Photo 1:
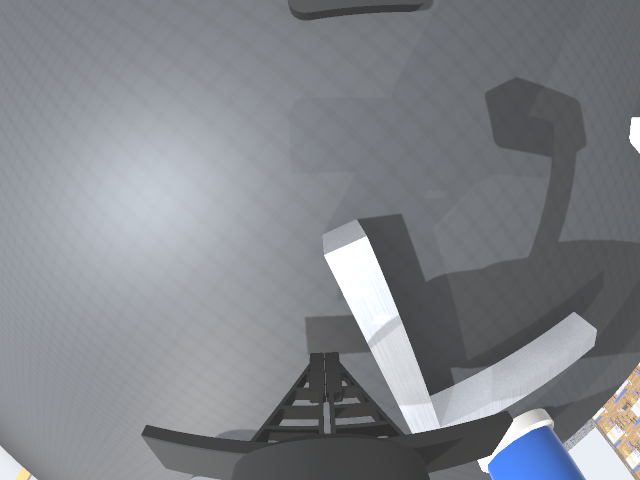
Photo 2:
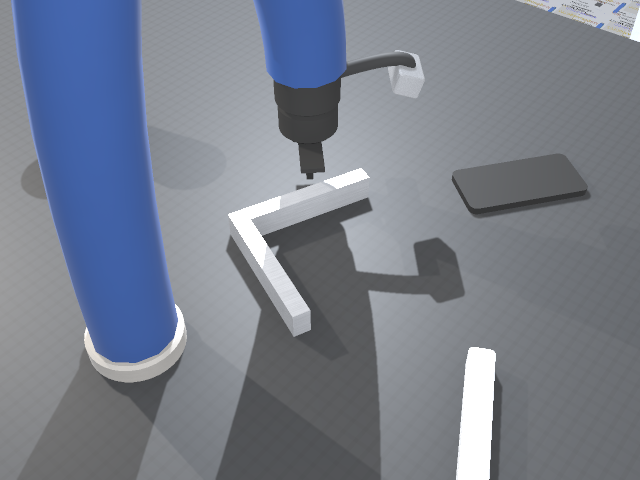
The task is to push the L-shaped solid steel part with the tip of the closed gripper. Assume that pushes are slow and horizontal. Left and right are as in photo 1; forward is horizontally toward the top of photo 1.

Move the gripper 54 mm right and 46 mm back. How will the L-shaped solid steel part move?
It slides along with almost no turn.
